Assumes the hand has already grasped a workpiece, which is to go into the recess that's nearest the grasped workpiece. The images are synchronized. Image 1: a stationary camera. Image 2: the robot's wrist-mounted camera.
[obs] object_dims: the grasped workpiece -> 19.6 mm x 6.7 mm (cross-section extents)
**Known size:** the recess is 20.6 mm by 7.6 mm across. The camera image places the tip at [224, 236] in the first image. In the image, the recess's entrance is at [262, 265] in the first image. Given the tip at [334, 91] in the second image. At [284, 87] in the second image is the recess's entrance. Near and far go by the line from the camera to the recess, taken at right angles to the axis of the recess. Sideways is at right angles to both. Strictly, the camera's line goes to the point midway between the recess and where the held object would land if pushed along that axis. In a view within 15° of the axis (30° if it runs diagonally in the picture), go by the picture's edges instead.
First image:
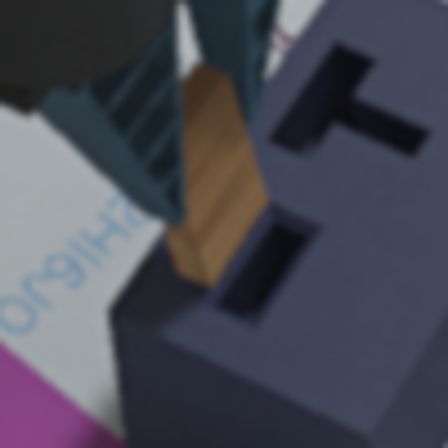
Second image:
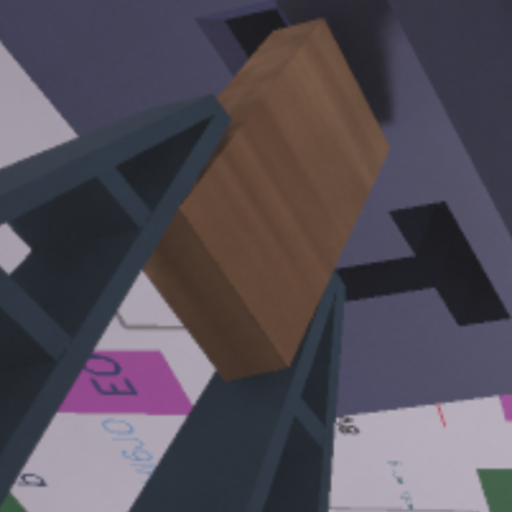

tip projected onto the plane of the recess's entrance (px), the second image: [341, 80]
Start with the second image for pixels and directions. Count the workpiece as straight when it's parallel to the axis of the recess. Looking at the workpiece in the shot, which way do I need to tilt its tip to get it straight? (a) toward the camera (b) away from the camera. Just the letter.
a
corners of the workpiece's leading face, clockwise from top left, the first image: [236, 186], [268, 199], [212, 286], [180, 273]
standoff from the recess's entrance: 2.5 mm
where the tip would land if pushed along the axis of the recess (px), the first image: [225, 244]
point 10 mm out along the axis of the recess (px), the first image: [259, 234]
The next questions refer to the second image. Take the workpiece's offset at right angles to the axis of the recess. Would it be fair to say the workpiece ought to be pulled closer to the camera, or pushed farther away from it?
pushed
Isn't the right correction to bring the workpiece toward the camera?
No
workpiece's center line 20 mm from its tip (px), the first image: [203, 174]
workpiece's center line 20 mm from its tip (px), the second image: [278, 179]
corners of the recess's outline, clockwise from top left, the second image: [216, 28], [269, 15], [347, 142], [298, 152]
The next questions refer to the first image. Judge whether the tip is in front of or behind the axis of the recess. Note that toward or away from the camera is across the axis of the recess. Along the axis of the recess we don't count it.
behind
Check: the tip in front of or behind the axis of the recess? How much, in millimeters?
behind, 5.1 mm
